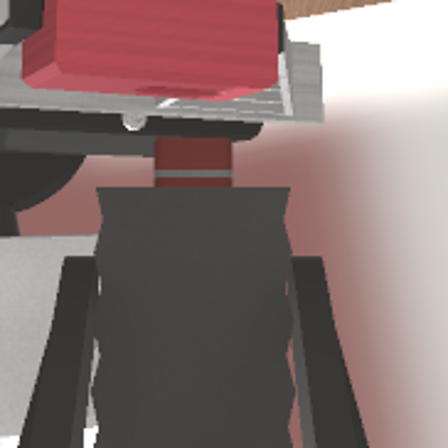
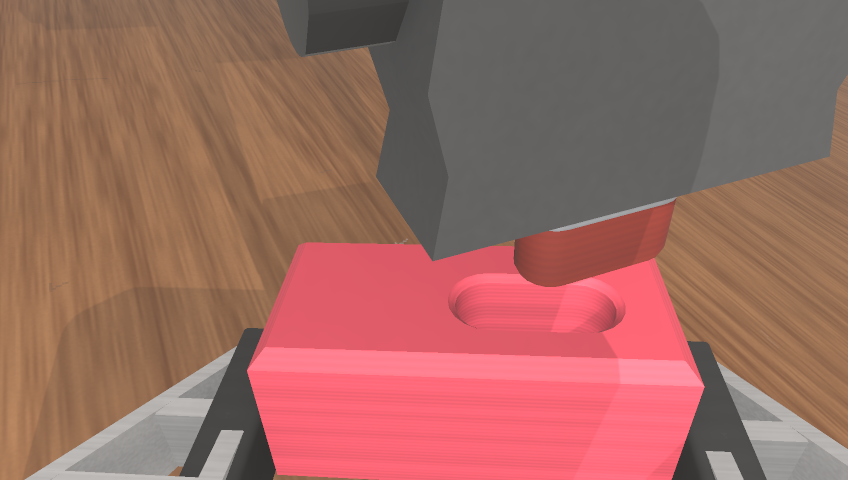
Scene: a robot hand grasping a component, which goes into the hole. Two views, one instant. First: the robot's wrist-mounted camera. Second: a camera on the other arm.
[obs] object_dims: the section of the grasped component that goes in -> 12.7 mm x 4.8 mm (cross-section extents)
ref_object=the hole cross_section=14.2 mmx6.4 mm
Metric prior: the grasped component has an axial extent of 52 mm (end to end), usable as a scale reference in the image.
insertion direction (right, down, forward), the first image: [0.00, -0.97, 0.24]
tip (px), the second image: [589, 255]
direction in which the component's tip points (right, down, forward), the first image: [0.00, -0.97, 0.24]
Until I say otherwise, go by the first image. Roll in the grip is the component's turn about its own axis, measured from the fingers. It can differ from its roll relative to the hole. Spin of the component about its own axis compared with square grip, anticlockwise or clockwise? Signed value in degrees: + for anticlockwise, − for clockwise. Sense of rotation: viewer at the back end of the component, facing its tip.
0
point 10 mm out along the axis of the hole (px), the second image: [545, 206]
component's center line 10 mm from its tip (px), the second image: [608, 138]
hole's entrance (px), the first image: [180, 91]
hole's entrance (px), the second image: [535, 301]
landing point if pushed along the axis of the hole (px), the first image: [193, 95]
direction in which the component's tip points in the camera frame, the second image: [0.03, 0.81, 0.58]
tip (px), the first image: [193, 139]
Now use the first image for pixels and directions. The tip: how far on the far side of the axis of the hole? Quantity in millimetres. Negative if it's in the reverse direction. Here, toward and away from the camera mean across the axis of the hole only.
3.8
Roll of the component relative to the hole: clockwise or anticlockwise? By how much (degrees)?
26 degrees anticlockwise
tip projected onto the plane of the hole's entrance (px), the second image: [578, 322]
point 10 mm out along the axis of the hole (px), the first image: [180, 154]
